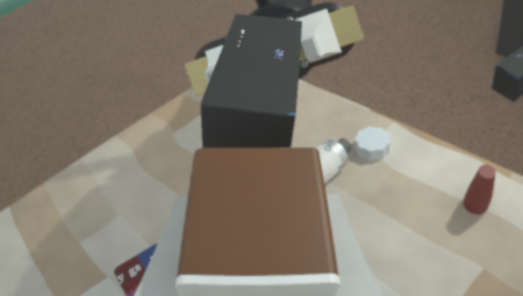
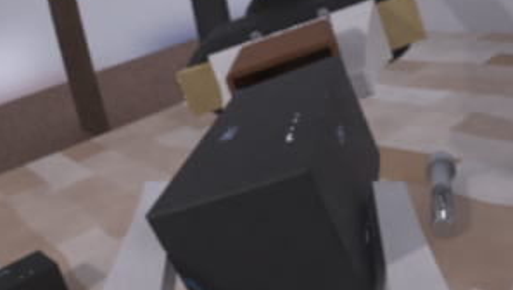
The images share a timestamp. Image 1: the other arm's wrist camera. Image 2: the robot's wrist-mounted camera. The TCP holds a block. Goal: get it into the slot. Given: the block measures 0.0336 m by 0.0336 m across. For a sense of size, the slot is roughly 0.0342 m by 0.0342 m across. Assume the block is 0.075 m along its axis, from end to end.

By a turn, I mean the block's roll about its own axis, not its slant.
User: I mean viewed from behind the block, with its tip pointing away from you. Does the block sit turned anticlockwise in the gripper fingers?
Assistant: yes
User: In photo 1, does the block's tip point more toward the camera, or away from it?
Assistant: toward
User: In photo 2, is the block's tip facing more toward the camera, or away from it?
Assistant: away
